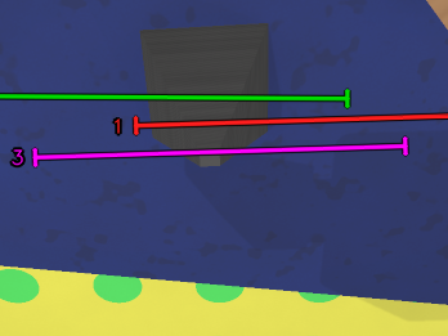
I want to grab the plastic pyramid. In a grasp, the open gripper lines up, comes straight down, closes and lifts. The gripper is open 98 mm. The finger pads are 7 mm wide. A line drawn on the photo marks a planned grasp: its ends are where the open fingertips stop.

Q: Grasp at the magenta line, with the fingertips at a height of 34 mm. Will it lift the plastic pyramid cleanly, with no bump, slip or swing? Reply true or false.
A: true
